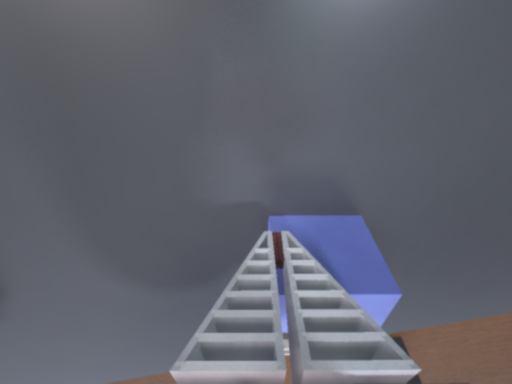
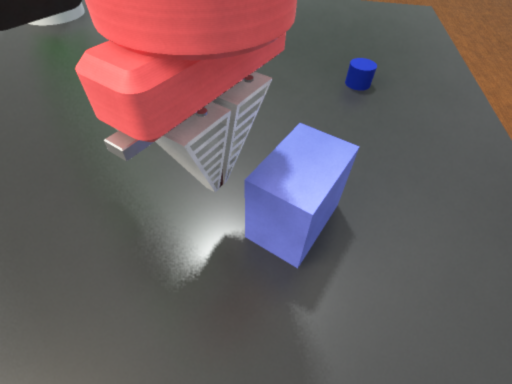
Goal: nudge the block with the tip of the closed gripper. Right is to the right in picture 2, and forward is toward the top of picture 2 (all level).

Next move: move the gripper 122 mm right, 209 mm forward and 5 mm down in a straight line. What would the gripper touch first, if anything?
Nothing
